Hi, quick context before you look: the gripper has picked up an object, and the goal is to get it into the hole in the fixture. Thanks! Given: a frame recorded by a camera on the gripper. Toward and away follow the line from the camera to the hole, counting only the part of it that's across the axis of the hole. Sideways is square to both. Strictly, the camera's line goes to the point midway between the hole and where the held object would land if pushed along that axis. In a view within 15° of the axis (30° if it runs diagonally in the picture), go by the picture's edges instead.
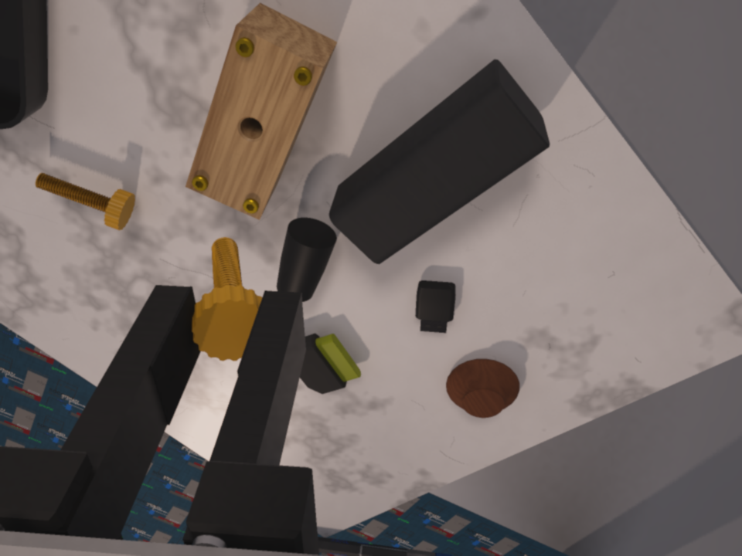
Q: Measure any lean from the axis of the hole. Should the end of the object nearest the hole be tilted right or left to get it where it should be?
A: right
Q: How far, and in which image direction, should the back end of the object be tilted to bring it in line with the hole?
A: 15° to the left
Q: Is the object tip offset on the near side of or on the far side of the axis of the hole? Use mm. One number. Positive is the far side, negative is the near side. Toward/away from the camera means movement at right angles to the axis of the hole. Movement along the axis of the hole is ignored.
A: 0.5
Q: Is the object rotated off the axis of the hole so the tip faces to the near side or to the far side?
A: far side
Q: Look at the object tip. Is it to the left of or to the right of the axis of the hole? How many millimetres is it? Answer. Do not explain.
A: right, 13.0 mm
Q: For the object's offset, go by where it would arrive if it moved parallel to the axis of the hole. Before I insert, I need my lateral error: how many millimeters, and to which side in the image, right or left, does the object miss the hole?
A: 13.0 mm, right
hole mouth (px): (250, 129)
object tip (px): (224, 247)
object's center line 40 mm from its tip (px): (231, 324)
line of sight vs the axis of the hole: 29 deg
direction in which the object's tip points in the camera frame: [-0.24, -0.53, 0.82]
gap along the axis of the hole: 70.8 mm
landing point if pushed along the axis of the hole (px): (278, 148)
